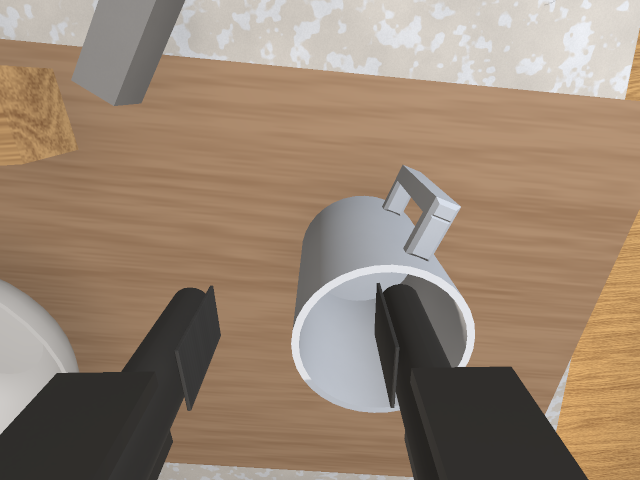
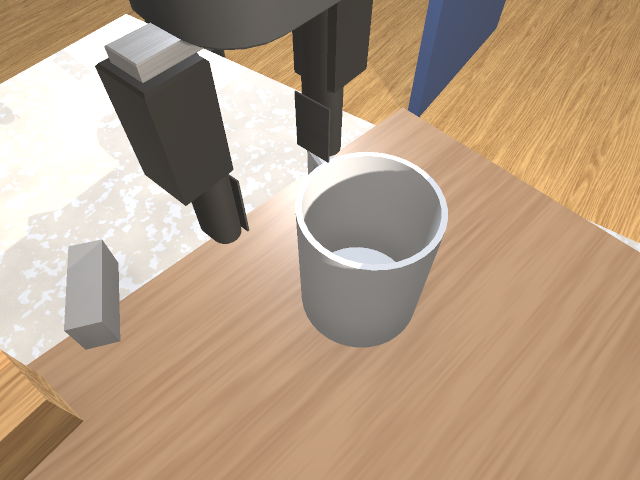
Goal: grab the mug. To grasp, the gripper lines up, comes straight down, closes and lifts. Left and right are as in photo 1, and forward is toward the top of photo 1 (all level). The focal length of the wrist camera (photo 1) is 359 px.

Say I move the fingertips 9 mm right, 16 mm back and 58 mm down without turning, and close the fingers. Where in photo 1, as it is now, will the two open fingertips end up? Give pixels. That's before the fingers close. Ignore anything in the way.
(266, 273) and (374, 272)

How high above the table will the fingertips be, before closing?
65 mm

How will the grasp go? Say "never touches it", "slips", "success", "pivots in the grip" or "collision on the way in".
success

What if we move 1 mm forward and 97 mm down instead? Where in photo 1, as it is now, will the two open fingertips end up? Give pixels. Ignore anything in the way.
(259, 218) and (352, 216)

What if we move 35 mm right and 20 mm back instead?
(313, 356) and (462, 353)
